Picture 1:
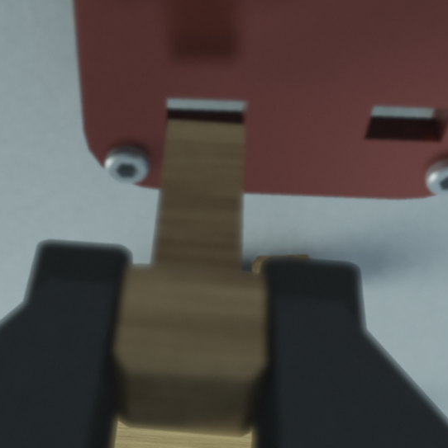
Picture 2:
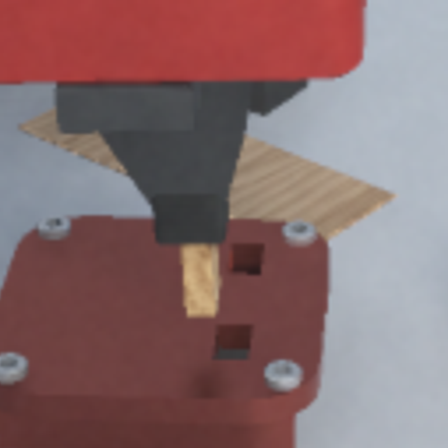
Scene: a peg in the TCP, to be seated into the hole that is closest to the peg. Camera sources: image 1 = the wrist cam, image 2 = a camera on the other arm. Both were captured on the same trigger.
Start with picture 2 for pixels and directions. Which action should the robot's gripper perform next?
Tilt the peg's tail end 2° right and 3° to the far side, pivoting on its tip. Shift the peg 4.3 mm right. Then push it straight in.
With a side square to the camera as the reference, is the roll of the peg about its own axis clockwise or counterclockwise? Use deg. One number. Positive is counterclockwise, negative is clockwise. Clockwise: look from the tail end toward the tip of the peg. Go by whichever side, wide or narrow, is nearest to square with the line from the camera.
-8
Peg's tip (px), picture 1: (205, 135)
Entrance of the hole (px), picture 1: (205, 117)
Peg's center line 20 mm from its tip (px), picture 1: (195, 280)
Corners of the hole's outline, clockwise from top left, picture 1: (167, 98), (247, 101), (242, 134), (165, 132)
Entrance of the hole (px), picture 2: (232, 341)
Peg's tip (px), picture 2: (203, 300)
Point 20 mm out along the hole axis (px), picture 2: (230, 229)
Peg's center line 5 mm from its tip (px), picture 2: (201, 273)
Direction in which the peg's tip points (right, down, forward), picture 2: [0.03, 0.87, 0.49]
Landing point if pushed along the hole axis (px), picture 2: (205, 342)
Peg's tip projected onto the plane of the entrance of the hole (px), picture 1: (205, 90)
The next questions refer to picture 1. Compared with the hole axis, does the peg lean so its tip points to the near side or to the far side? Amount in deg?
2° to the far side
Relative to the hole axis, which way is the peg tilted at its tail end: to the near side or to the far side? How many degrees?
2° to the near side
